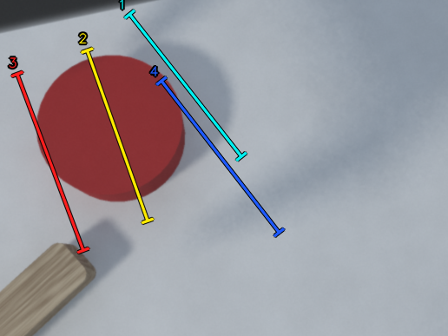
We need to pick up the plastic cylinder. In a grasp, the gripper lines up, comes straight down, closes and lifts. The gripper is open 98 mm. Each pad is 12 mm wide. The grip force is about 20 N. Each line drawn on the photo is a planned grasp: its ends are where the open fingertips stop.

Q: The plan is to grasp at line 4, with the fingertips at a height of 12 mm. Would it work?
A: No
